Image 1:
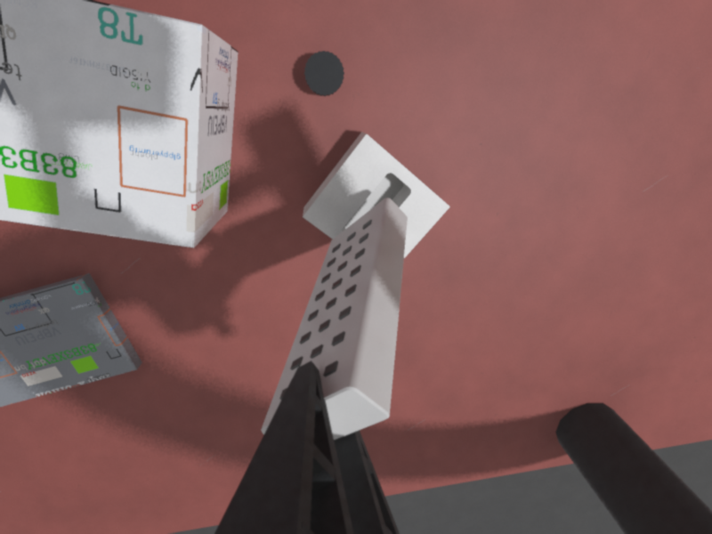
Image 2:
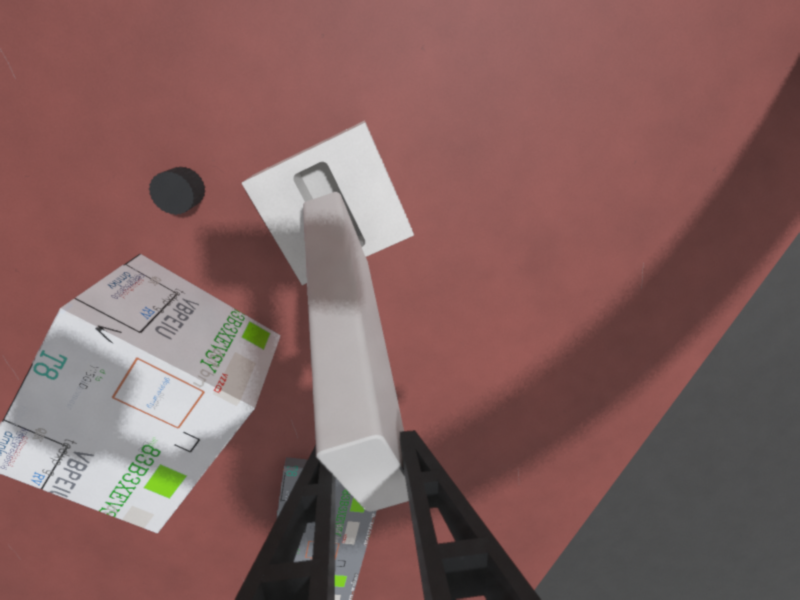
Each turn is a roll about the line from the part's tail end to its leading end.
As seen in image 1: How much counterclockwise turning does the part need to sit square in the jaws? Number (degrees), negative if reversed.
-15
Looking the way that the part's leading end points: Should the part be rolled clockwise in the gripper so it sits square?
yes
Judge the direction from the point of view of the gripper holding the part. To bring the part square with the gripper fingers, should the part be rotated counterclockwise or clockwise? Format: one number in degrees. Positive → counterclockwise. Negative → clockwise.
-15
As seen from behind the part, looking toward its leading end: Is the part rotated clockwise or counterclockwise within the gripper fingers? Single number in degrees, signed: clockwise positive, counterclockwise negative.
-15
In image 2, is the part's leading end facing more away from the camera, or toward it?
away
